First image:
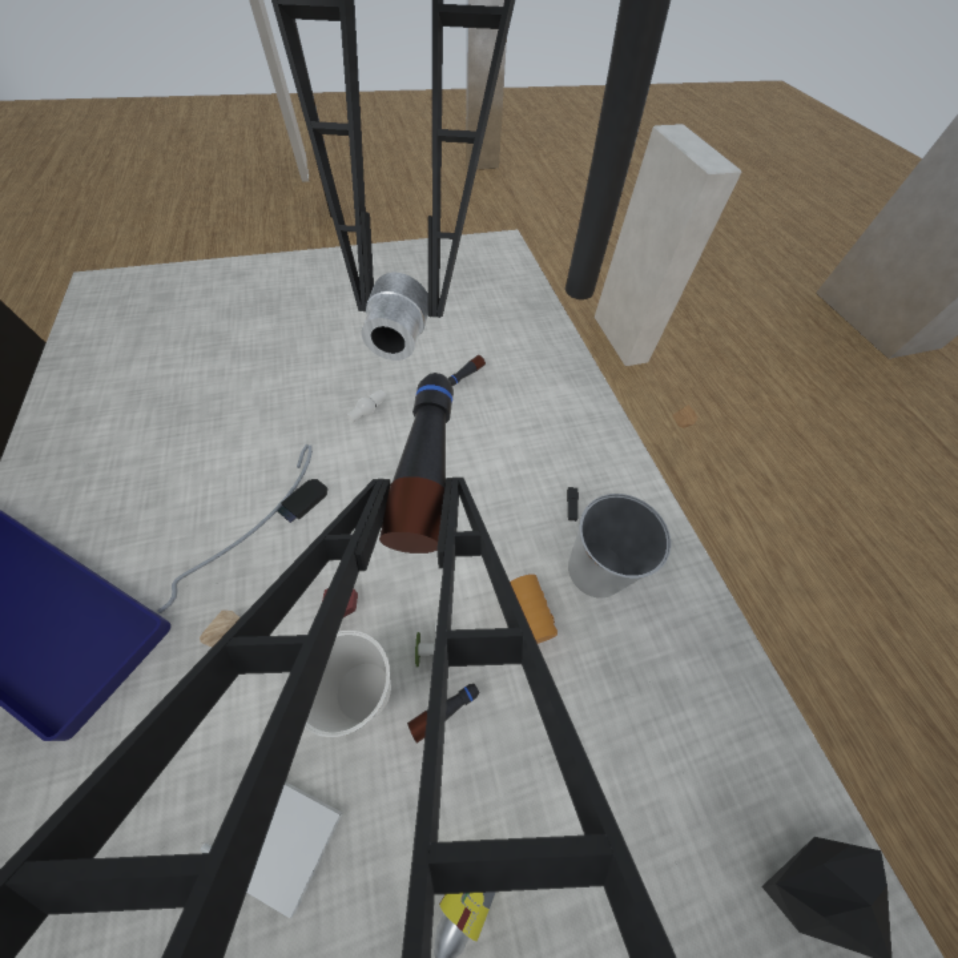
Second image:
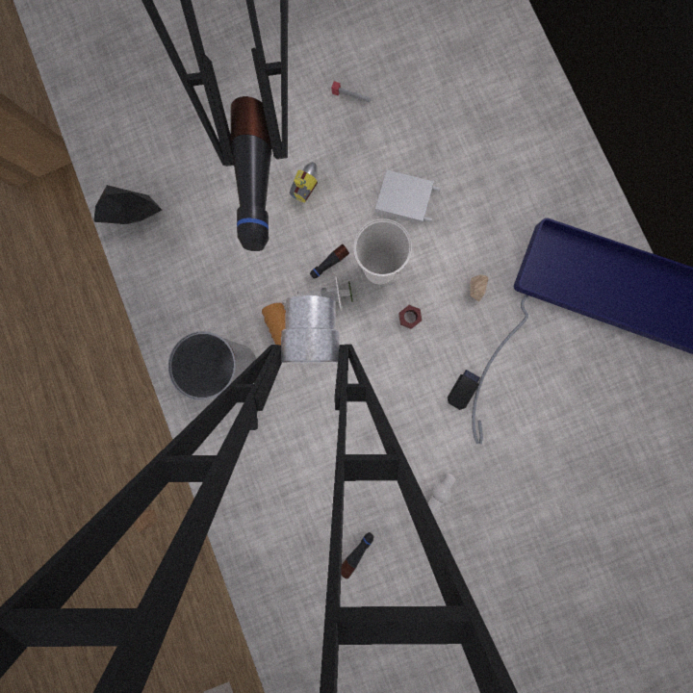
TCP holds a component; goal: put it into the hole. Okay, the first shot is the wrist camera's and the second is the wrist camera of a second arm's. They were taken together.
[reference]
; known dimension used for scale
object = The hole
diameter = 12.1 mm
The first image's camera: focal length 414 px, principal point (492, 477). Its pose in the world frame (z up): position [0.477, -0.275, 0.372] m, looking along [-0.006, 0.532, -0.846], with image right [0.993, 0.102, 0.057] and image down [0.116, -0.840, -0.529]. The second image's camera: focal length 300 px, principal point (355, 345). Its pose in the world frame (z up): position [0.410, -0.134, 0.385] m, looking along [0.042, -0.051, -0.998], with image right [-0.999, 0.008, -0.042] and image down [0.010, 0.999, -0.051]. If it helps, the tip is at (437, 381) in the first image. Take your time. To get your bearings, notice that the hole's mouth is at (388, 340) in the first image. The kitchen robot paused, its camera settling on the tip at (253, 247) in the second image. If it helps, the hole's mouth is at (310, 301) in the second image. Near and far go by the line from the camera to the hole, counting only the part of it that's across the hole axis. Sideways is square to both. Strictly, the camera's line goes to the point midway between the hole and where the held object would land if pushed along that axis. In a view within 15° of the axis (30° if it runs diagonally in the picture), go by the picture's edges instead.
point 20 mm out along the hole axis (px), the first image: (374, 381)
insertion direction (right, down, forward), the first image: [0.10, -0.86, 0.51]
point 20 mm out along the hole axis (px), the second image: (311, 252)
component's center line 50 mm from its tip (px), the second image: (251, 128)
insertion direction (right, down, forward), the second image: [0.01, 1.00, -0.08]
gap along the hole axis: 0.0209 m
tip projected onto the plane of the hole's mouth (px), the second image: (252, 300)
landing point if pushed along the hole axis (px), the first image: (447, 337)
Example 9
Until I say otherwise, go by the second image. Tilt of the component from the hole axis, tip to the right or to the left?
right
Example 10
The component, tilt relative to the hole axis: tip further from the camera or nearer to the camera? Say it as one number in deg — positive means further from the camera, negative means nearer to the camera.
-1
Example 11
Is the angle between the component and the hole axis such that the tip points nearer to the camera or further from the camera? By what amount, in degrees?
nearer, 1°
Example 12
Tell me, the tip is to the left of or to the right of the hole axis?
left
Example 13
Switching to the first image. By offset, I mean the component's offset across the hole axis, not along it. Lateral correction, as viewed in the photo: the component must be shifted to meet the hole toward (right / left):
Left
